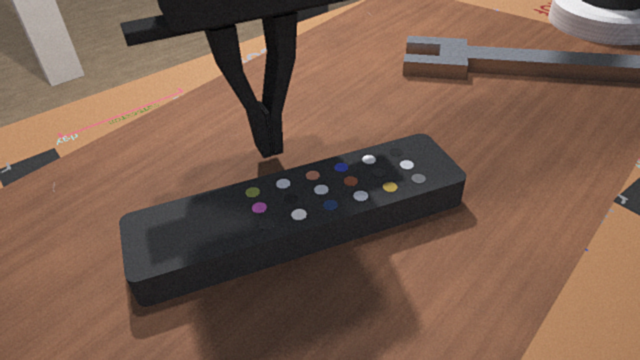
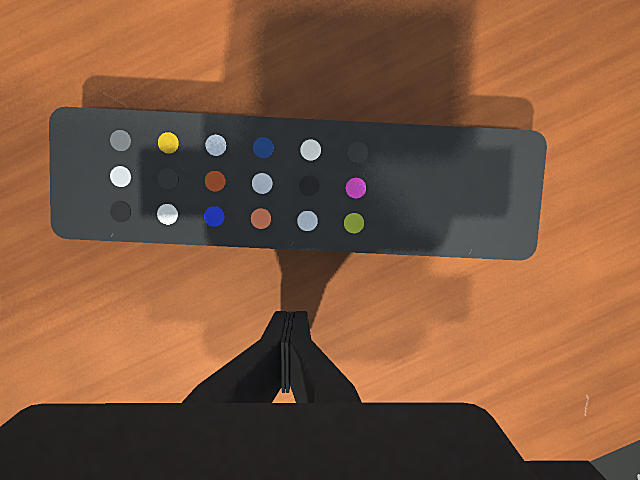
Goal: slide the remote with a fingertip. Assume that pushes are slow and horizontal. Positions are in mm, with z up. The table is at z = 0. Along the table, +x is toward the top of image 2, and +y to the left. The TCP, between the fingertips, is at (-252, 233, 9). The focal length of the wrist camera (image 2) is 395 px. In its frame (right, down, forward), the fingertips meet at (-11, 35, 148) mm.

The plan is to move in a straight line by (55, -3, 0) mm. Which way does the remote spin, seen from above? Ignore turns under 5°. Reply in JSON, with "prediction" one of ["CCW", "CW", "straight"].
{"prediction": "straight"}
